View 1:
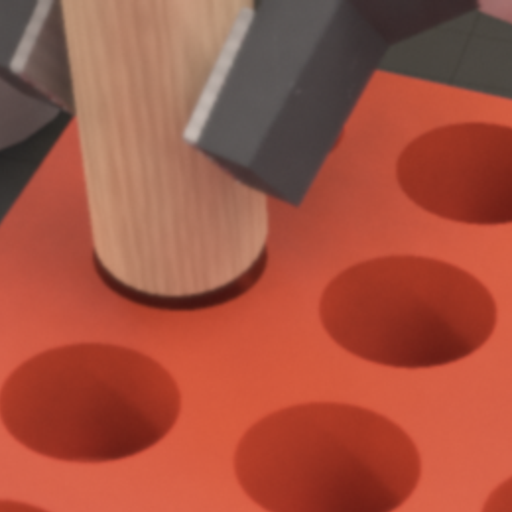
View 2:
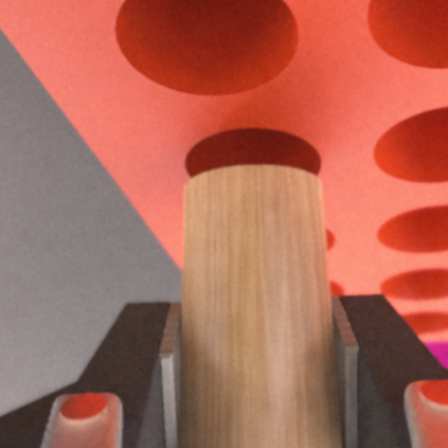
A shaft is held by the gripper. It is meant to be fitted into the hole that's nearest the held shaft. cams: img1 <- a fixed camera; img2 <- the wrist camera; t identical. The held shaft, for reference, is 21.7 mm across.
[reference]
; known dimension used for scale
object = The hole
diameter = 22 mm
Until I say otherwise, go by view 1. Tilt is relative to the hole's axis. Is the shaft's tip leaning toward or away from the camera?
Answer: It's leaning away from the camera.

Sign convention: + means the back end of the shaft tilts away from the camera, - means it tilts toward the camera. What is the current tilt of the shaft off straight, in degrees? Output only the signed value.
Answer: -10

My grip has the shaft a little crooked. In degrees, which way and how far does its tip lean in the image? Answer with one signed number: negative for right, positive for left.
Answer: -4°
